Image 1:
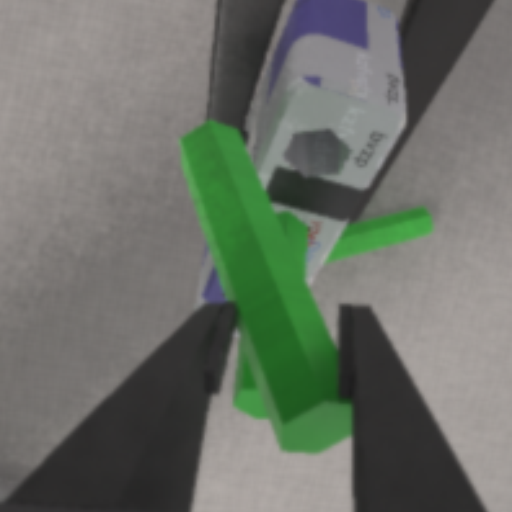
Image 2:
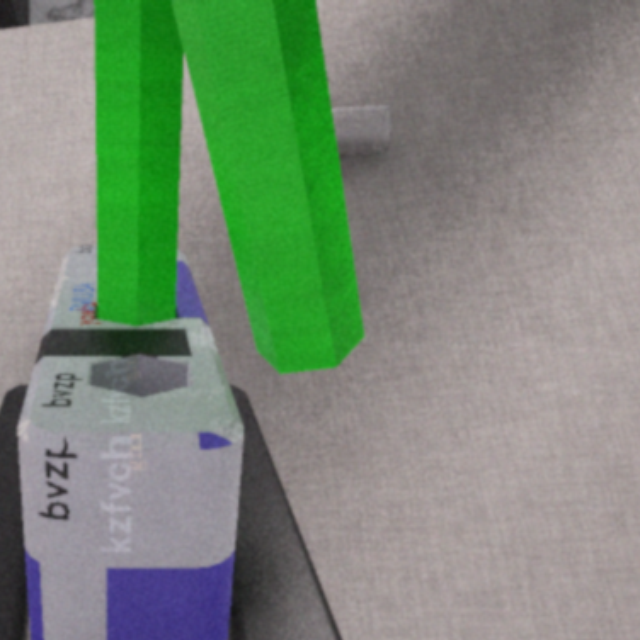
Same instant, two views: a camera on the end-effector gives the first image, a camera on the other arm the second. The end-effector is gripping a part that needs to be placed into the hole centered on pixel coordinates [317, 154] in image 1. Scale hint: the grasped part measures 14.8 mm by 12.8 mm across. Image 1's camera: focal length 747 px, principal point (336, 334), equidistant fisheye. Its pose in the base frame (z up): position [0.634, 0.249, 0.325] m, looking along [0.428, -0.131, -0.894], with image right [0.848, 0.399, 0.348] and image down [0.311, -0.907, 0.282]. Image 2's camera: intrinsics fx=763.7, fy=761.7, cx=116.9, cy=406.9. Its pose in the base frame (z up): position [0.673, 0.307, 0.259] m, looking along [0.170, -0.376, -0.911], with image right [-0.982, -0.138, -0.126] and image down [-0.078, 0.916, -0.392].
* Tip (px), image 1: (209, 147)
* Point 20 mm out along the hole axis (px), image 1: (314, 218)
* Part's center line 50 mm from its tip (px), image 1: (272, 308)
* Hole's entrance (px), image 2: (140, 373)
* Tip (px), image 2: (309, 343)
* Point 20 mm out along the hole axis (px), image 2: (142, 225)
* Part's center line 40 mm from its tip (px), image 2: (251, 47)
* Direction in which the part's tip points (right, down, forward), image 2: [0.30, 0.77, 0.56]
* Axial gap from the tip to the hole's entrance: 2.7 mm
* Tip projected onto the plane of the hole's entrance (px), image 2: (307, 361)
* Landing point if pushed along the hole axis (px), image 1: (210, 139)
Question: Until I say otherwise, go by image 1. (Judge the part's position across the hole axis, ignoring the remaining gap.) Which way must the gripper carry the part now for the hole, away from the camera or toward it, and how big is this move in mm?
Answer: Away from the camera, 0.8 mm.
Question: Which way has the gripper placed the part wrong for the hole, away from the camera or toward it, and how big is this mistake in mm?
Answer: Toward the camera, 0.8 mm.
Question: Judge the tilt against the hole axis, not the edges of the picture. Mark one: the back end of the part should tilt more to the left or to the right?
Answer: left
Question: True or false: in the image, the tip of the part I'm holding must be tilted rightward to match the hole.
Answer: True
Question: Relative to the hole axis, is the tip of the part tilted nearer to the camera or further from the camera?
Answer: Further
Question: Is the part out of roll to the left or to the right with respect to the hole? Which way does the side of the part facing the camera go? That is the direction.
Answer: Left
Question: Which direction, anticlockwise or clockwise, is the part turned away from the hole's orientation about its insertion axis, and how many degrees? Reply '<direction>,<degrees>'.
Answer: anticlockwise,15
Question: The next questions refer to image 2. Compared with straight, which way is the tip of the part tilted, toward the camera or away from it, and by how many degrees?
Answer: Away from the camera, 14°
